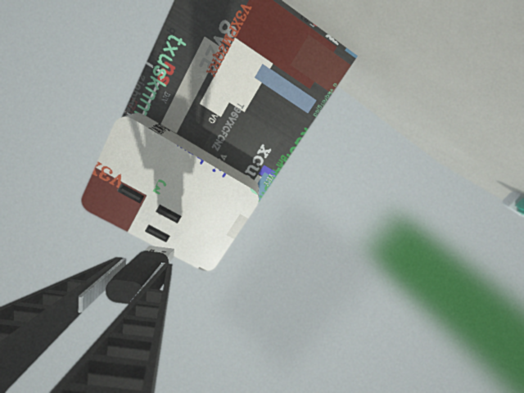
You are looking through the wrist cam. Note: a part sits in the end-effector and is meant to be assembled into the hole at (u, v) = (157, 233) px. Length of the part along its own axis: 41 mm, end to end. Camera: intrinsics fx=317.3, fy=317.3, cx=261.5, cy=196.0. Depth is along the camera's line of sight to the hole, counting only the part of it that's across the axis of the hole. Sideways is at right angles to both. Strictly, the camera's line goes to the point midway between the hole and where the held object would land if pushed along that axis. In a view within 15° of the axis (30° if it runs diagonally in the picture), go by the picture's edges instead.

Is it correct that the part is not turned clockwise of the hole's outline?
Yes

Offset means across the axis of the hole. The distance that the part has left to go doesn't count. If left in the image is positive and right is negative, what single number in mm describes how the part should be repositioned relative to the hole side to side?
+6 mm

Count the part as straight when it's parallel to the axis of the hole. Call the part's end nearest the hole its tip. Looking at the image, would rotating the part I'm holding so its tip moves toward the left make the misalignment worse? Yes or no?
No

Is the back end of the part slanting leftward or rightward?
It slants leftward.

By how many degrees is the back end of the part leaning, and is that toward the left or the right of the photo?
5.9°, toward the left.

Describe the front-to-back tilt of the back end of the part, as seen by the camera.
Leaning toward the camera

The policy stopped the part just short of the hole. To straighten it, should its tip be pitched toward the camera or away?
Its tip should be pitched toward the camera.

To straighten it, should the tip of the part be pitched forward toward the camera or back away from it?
The tip should be pitched forward toward the camera.
